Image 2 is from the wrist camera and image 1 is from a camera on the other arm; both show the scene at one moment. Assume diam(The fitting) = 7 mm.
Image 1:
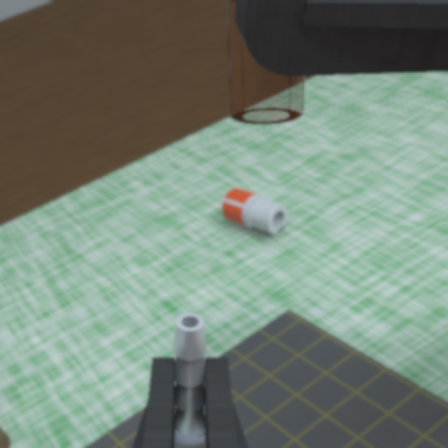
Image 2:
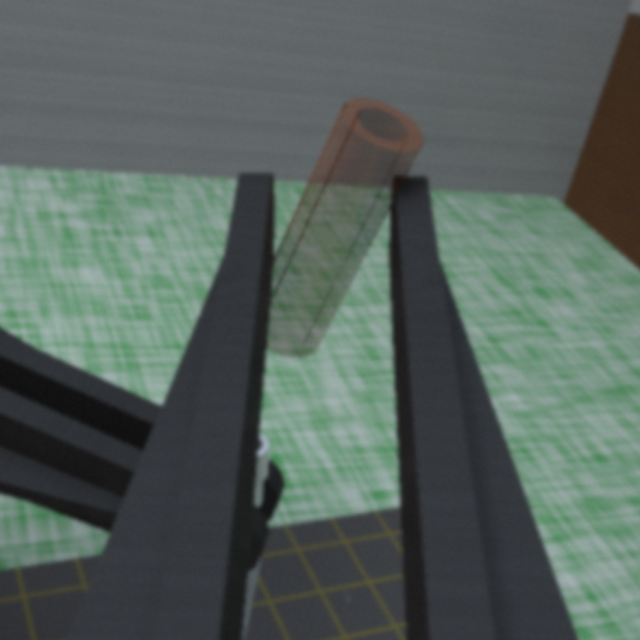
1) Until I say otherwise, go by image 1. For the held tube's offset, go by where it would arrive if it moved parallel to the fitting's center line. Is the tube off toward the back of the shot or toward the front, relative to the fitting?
Toward the back

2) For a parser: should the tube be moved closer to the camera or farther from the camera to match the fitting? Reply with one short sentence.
It should be moved closer to the camera.

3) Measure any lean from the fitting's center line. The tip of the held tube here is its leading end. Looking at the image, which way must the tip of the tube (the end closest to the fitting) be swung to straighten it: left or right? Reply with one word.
left

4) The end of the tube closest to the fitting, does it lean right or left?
It leans right.

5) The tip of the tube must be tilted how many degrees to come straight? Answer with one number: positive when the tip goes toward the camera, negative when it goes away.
-11°

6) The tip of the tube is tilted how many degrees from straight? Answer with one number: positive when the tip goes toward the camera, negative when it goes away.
+11°

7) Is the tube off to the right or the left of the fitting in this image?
The right
